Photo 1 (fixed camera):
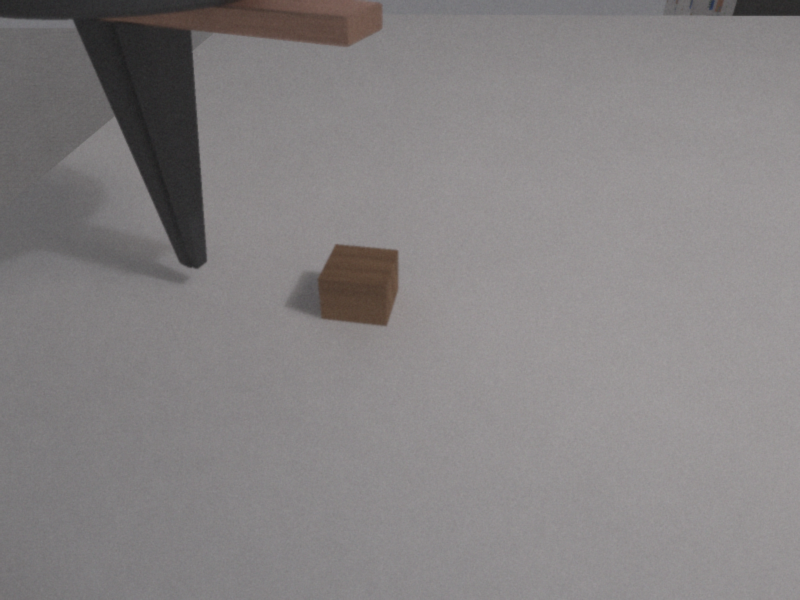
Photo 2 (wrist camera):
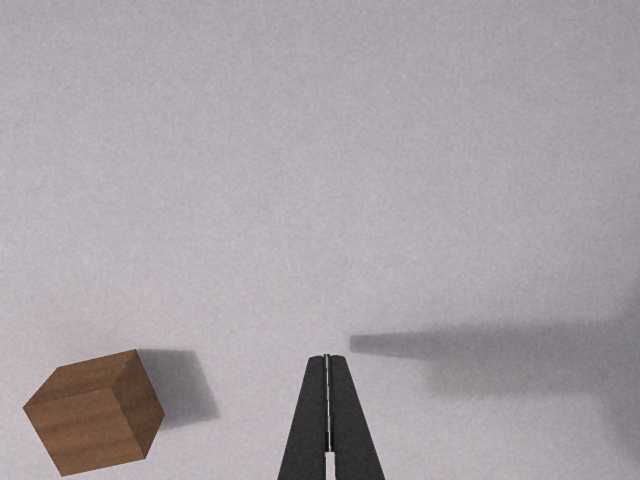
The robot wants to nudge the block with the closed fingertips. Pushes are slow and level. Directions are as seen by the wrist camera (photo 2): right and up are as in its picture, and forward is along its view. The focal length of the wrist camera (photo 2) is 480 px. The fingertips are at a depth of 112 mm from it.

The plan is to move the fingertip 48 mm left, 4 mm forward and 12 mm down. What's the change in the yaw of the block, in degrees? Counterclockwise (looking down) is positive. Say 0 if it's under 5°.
0
